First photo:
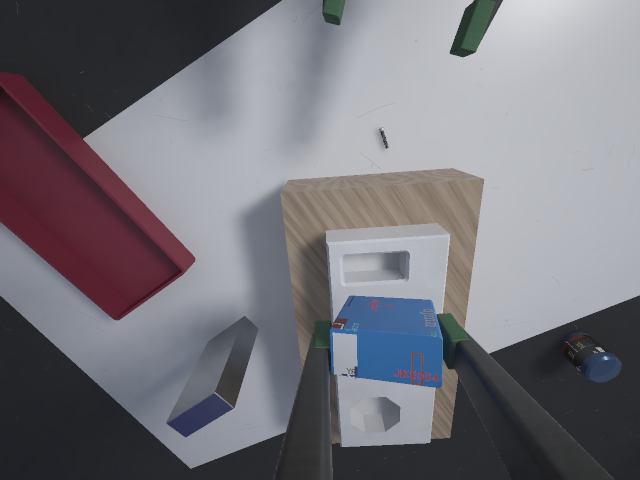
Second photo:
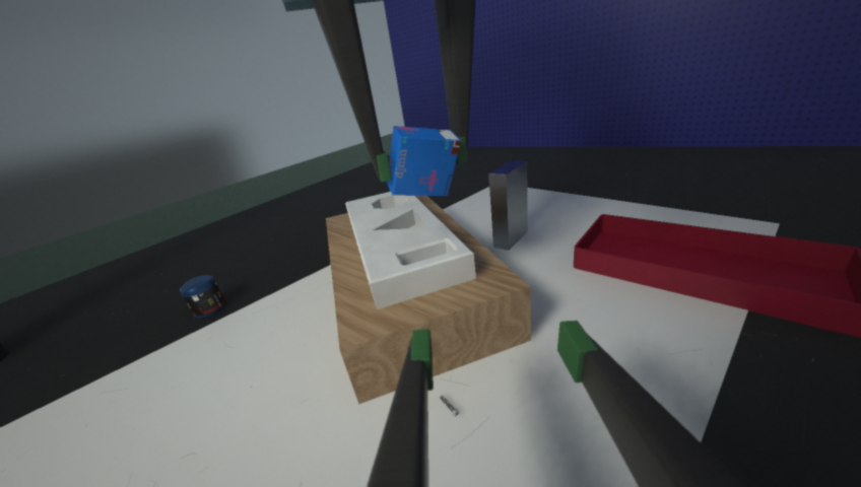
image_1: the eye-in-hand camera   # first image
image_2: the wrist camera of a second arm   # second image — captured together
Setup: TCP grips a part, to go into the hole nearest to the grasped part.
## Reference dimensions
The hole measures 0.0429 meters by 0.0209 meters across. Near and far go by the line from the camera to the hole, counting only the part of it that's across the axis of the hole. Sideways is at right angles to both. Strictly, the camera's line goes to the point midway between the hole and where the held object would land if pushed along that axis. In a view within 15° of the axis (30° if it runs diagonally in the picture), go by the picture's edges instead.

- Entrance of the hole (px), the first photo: (374, 269)
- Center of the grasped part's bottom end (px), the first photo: (389, 316)
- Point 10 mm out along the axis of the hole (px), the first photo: (377, 276)
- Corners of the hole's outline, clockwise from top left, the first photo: (342, 257), (406, 253), (405, 280), (343, 284)
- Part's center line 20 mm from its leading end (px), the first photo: (386, 332)
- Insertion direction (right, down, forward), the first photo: [0.00, -0.37, 0.93]
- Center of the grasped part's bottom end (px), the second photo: (417, 188)
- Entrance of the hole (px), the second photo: (426, 251)
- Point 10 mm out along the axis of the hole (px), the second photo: (424, 240)
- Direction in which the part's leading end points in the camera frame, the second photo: [-0.18, 0.80, 0.58]
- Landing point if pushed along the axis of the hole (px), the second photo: (427, 250)
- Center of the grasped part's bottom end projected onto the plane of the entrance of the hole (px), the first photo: (372, 269)
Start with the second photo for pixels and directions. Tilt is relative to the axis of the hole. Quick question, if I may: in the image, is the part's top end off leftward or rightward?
It is off 18° rightward.
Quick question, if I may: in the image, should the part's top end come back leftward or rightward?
It should come back 18° leftward.
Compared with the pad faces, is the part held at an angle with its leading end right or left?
Left
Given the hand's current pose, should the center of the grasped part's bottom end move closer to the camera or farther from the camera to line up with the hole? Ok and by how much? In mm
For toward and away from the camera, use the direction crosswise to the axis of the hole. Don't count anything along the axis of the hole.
1 mm closer
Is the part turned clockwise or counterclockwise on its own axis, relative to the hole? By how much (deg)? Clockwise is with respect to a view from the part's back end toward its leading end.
0 degrees
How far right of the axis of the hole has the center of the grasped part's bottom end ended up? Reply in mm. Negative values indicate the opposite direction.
+1
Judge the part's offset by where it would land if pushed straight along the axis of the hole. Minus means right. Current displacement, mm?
-1 mm
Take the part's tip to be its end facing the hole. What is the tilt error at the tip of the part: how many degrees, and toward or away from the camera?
11° away from the camera
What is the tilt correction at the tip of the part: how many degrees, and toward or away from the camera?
11° toward the camera
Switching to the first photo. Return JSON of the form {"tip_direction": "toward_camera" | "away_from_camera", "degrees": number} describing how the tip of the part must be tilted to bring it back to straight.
{"tip_direction": "toward_camera", "degrees": 19}
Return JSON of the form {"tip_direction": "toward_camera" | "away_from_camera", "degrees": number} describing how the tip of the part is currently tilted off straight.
{"tip_direction": "away_from_camera", "degrees": 19}
